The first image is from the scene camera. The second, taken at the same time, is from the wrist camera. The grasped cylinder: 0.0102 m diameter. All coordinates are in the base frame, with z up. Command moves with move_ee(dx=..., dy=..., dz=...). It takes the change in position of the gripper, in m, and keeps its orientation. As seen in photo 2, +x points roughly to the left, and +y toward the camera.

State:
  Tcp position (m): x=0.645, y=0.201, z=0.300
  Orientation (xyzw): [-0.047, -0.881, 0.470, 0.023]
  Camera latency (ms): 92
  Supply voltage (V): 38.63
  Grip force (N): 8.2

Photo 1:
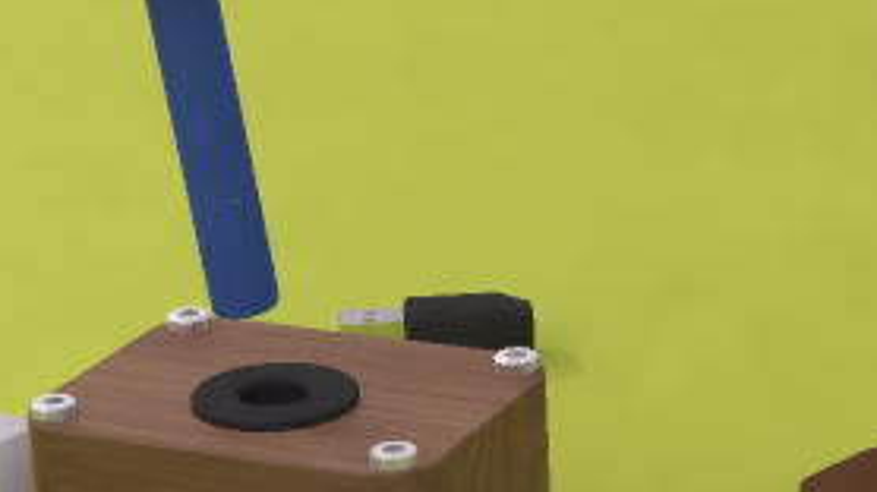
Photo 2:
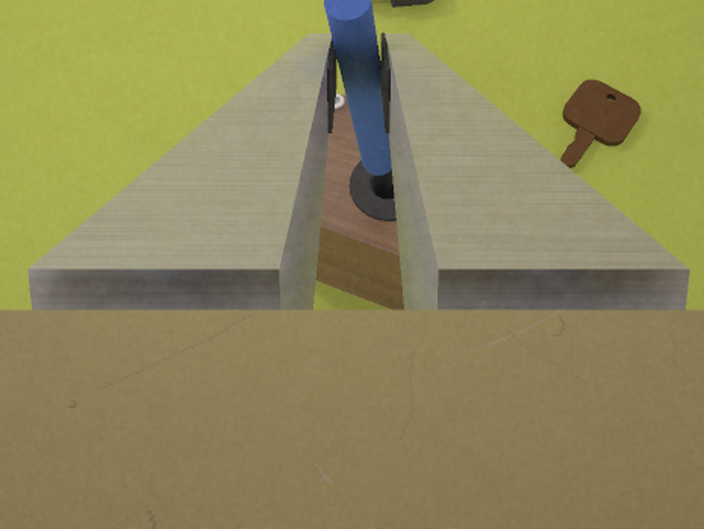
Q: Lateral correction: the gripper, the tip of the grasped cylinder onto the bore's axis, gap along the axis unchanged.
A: move_ee(dx=-0.003, dy=0.000, dz=0.000)
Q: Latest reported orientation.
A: [-0.047, -0.881, 0.470, 0.023]
